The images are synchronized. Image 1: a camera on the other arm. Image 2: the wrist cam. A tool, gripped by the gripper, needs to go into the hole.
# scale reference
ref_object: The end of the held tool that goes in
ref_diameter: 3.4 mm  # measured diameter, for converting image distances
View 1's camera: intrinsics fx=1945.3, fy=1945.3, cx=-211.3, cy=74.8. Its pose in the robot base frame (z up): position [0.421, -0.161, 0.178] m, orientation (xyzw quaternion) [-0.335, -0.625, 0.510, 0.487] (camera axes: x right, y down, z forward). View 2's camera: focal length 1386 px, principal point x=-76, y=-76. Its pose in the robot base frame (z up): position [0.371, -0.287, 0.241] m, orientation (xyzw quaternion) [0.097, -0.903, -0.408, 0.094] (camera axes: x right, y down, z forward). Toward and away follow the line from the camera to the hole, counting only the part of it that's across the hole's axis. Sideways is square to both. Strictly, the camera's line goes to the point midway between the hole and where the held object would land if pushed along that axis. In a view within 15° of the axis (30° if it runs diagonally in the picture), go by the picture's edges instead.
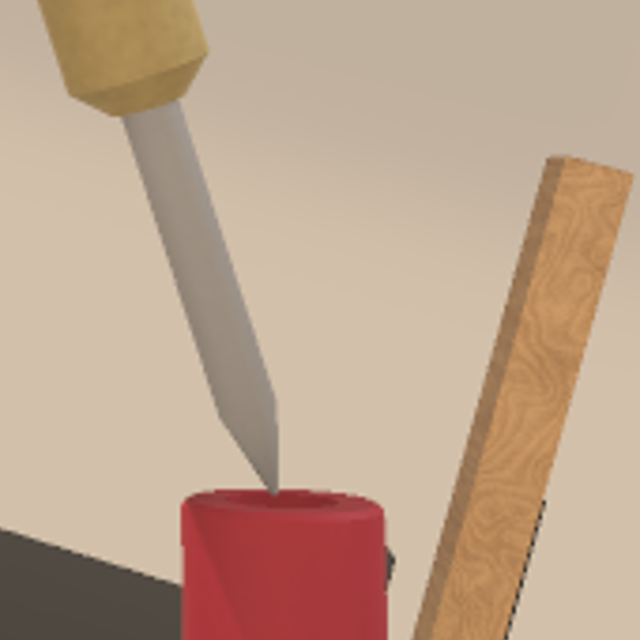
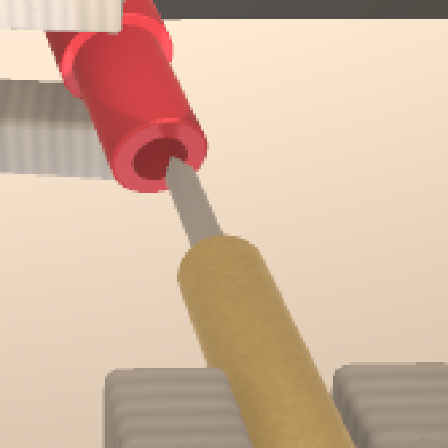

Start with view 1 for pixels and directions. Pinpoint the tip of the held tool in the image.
x=275, y=493

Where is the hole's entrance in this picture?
x=281, y=500

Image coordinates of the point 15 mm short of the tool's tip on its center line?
x=195, y=249

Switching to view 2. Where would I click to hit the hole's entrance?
x=160, y=158

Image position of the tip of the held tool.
x=172, y=158

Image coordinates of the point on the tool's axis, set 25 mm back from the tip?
x=219, y=270

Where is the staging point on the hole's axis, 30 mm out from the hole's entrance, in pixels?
x=254, y=373

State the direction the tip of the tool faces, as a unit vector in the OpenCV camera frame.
[-0.01, -0.27, 0.96]

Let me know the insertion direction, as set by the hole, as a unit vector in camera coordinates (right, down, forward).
[-0.16, -0.54, 0.83]

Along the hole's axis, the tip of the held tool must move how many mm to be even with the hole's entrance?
0.2 mm

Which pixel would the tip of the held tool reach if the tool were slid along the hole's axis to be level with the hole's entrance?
x=171, y=156

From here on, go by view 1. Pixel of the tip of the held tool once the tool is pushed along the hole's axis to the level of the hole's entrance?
x=275, y=497

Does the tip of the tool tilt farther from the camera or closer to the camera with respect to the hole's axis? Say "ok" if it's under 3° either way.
Farther

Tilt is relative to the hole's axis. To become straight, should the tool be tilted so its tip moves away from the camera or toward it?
It should be tilted so its tip moves toward the camera.

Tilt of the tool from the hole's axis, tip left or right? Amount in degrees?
16° right

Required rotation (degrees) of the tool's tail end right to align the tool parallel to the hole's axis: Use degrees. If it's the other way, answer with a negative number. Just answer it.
16

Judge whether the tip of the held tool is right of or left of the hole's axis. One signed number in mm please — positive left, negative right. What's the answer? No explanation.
0.3

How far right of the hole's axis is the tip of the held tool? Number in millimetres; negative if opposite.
-0.3

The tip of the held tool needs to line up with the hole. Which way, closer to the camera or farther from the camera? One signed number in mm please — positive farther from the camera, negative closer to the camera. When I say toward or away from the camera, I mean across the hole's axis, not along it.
-1.3

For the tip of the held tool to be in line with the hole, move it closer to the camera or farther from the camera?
Closer

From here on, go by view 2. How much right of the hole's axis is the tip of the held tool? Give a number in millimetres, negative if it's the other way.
1.3

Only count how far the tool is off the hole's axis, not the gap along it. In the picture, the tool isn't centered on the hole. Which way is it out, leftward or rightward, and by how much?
Rightward, 1.3 mm
